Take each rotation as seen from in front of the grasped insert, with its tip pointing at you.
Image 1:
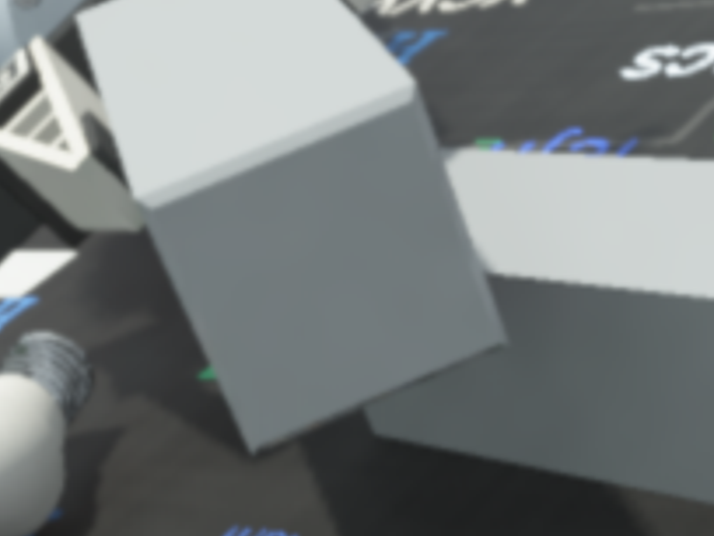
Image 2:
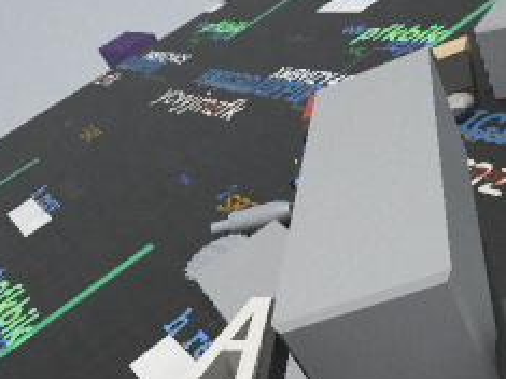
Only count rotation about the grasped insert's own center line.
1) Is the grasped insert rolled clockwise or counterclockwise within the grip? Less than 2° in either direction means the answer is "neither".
clockwise

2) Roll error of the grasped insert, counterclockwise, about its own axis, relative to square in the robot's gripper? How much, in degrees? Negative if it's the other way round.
-21.9
